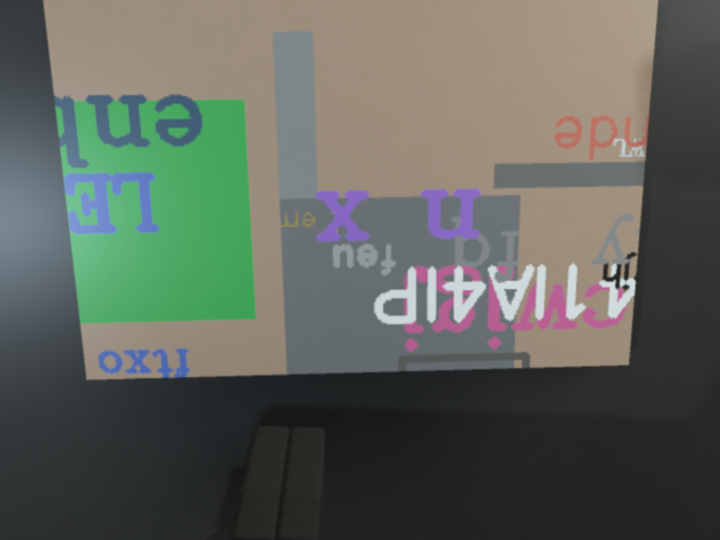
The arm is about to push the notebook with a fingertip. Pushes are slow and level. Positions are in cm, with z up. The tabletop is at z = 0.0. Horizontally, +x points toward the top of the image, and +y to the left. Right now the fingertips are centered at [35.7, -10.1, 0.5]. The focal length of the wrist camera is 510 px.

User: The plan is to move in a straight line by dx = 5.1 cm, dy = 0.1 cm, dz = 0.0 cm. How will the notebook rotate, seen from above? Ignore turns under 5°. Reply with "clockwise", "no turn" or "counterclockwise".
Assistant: clockwise
